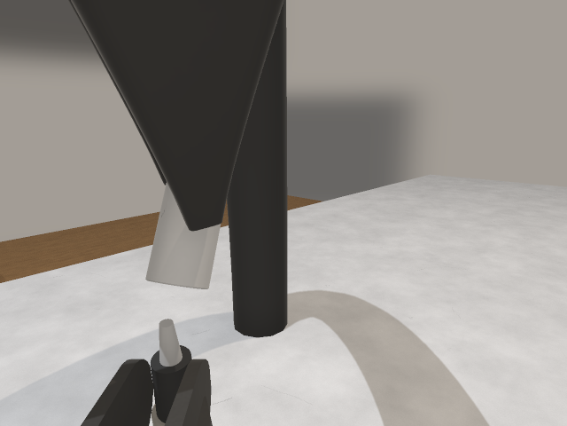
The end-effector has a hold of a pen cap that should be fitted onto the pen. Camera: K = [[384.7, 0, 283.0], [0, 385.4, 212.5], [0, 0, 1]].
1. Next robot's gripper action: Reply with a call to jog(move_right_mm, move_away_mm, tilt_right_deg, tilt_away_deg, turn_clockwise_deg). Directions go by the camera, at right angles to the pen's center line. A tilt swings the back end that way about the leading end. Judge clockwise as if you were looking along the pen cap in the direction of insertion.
jog(-3.7, -0.4, -19, -29, 0)

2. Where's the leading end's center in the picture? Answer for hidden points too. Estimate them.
(177, 284)

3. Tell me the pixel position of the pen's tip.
(166, 323)

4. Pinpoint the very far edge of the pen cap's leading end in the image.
(171, 282)

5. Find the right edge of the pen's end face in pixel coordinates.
(173, 321)

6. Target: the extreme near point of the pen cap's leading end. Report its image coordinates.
(184, 287)

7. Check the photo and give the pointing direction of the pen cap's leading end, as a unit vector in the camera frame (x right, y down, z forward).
[-0.15, 0.97, -0.18]

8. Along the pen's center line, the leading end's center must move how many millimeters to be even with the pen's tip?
9.7 mm

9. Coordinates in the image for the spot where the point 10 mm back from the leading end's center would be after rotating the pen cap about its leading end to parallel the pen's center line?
(172, 246)

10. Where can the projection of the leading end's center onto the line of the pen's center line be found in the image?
(161, 288)

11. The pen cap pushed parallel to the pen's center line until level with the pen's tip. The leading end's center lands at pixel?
(181, 318)
